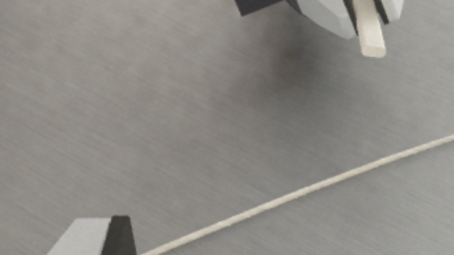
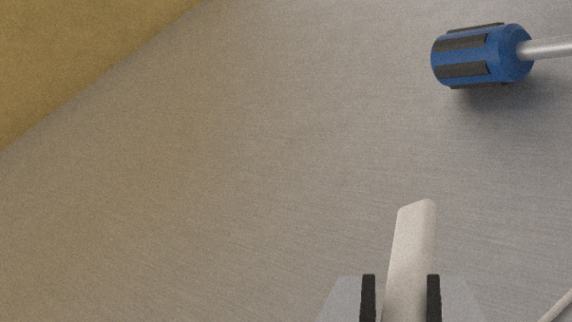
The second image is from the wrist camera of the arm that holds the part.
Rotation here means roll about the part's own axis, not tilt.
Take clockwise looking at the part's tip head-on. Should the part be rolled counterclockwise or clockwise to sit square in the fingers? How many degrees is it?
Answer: counterclockwise, 29°
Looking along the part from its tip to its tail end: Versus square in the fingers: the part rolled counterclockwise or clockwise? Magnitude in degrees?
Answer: clockwise, 29°
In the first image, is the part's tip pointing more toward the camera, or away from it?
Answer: toward
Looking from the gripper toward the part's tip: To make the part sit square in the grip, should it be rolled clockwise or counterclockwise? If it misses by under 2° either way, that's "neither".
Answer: clockwise
